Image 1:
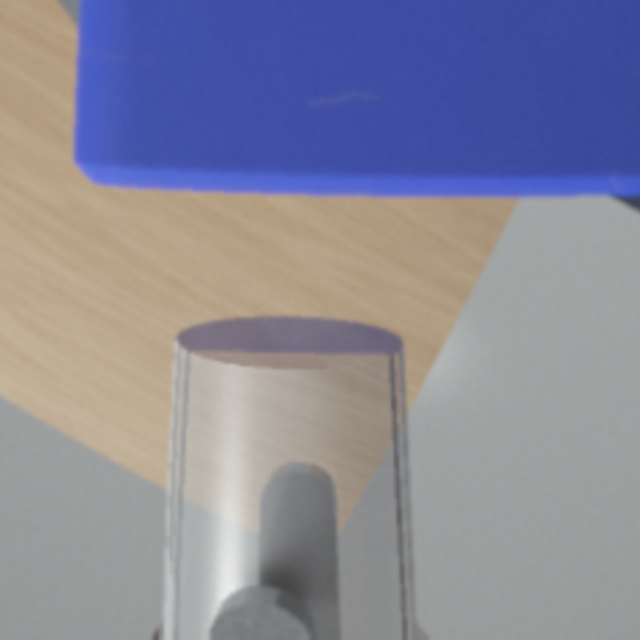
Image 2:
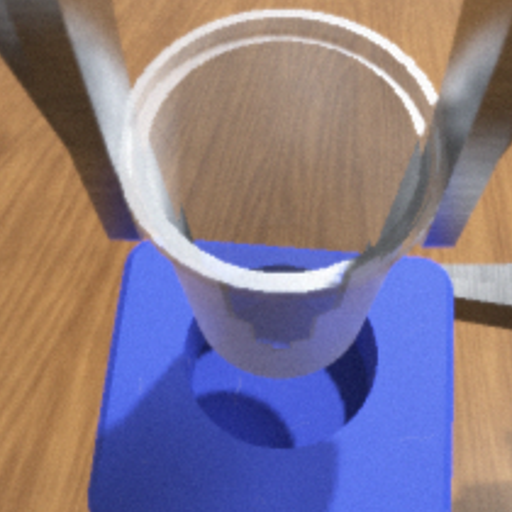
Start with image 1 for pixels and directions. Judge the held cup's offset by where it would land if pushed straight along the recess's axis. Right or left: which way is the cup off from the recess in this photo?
It's off to the left.
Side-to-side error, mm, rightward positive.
-2.5 mm
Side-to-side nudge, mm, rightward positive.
2.5 mm
